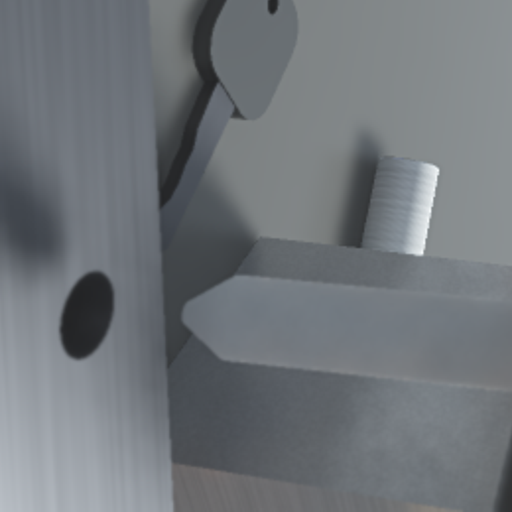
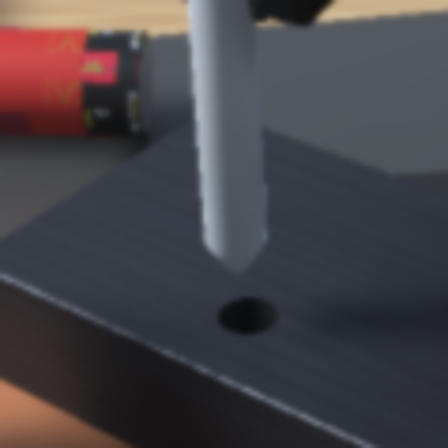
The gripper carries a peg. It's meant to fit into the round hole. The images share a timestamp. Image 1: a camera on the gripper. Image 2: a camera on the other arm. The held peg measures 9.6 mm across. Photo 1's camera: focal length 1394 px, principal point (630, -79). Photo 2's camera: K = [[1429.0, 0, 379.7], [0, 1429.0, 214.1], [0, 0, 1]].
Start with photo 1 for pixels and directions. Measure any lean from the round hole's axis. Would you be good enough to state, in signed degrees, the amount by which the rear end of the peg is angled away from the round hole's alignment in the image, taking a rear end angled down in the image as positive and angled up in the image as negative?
-2°

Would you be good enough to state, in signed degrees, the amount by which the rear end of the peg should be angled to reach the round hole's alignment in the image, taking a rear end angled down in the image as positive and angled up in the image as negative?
+2°

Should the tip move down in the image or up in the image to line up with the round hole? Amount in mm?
1.8 mm down

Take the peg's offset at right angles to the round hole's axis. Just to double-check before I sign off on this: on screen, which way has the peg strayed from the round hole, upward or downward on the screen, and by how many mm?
Upward, 1.8 mm

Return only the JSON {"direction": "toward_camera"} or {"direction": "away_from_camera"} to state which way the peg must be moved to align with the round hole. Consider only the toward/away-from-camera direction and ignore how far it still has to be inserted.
{"direction": "toward_camera"}

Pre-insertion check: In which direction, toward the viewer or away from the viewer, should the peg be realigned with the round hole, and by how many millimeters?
Toward the viewer, 2.4 mm
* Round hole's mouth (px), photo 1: (87, 315)
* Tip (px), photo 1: (188, 312)
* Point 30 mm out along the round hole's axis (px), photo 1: (317, 346)
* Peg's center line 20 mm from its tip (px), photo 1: (345, 328)
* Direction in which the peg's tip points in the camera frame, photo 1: [-0.98, -0.03, 0.22]
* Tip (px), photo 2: (237, 267)
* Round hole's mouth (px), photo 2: (248, 315)
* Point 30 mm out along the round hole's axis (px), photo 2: (244, 160)
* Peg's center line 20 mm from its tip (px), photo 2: (231, 163)
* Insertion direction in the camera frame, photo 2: [-0.03, 0.84, 0.54]
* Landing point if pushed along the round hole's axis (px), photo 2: (239, 325)
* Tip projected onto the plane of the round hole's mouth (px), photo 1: (103, 301)
